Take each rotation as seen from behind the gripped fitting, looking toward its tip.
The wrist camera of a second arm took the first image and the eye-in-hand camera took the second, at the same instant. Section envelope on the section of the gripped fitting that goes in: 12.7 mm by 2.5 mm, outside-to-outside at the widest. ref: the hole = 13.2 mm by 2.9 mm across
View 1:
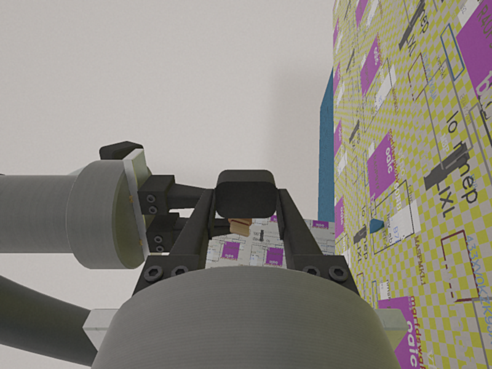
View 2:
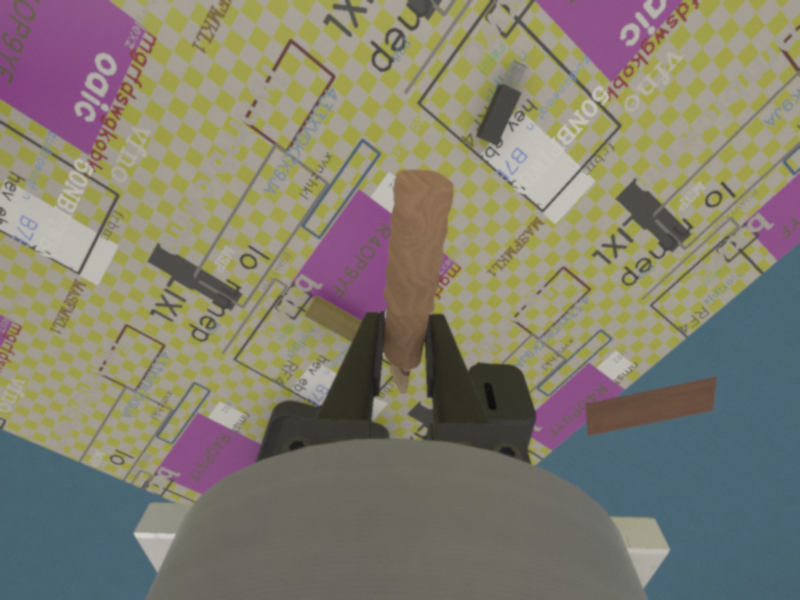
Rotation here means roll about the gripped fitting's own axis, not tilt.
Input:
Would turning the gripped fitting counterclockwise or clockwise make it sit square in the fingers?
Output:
clockwise
